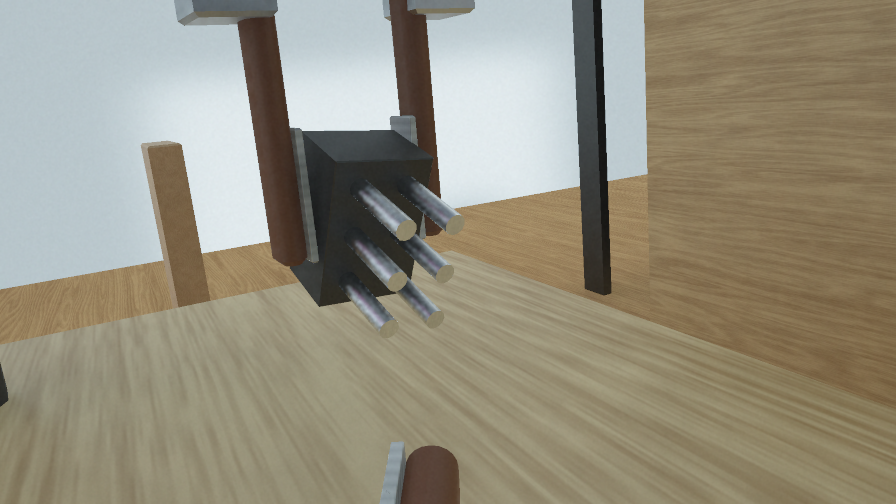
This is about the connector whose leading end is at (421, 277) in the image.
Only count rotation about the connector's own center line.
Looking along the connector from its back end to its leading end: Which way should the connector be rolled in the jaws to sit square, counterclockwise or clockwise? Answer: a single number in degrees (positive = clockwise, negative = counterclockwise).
5.8
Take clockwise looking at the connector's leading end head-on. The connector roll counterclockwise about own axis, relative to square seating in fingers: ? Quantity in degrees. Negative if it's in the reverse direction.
-5.8
